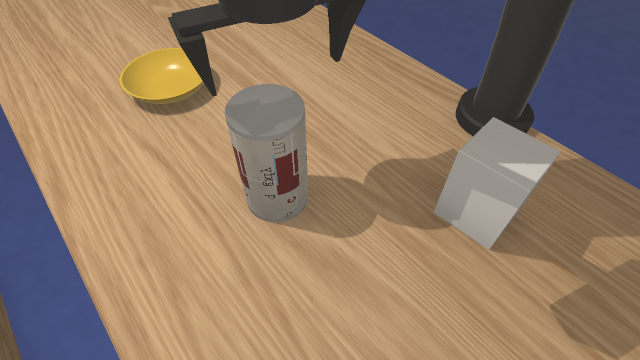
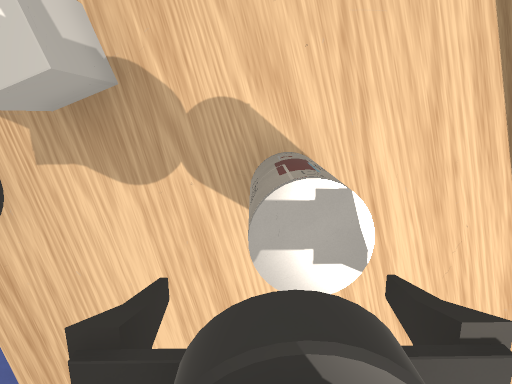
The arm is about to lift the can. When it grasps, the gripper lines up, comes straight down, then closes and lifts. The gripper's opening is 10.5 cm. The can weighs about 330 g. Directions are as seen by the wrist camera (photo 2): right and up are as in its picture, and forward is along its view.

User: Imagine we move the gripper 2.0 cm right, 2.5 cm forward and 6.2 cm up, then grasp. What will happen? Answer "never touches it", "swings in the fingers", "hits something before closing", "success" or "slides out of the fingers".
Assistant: slides out of the fingers

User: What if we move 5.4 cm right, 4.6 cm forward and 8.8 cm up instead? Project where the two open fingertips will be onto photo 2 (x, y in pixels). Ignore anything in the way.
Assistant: (275, 124) and (444, 122)

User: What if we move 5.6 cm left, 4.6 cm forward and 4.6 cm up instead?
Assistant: (98, 192) and (267, 190)

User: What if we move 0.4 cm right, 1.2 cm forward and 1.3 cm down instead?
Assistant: (183, 307) and (385, 304)

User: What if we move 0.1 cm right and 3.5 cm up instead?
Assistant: (171, 215) and (388, 213)

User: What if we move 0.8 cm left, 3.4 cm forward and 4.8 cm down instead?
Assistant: (170, 353) and (349, 350)

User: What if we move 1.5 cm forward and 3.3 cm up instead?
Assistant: (176, 217) and (374, 214)

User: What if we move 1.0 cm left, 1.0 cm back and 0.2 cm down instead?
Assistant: (140, 298) and (372, 295)

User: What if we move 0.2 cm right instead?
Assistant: (173, 288) and (390, 285)
